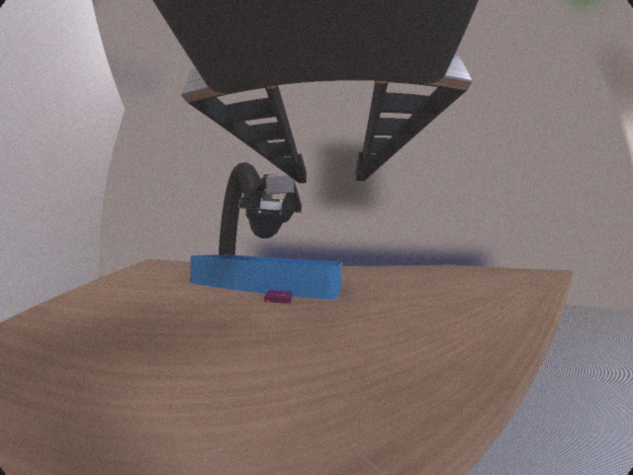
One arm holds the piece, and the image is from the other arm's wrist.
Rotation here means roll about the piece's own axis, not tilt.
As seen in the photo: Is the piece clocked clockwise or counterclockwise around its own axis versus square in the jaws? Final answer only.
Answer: Counterclockwise

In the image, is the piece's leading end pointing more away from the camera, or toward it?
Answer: Toward

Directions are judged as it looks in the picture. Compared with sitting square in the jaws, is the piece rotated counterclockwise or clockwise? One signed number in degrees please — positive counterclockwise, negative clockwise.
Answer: 8.4
